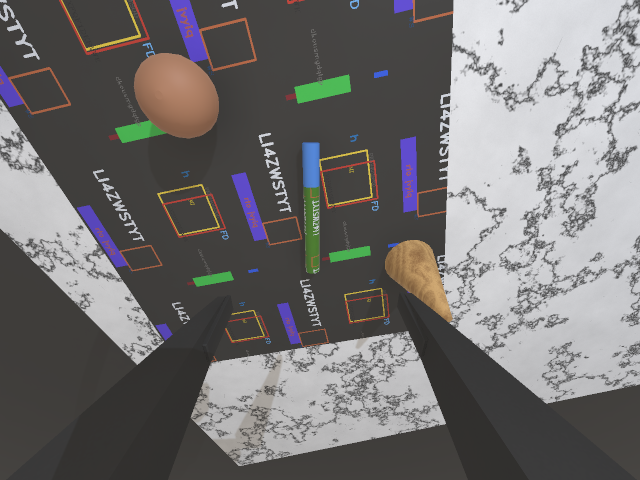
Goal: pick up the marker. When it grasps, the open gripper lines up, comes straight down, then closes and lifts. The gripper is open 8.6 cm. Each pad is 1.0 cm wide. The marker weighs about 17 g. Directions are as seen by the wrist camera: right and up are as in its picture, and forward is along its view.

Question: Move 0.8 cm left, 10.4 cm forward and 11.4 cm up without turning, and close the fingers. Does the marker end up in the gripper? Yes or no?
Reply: Yes

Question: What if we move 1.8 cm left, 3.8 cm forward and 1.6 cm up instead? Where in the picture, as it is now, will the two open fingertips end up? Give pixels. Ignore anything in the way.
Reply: [226, 263] and [354, 261]

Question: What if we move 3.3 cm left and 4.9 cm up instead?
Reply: [169, 207] and [335, 205]
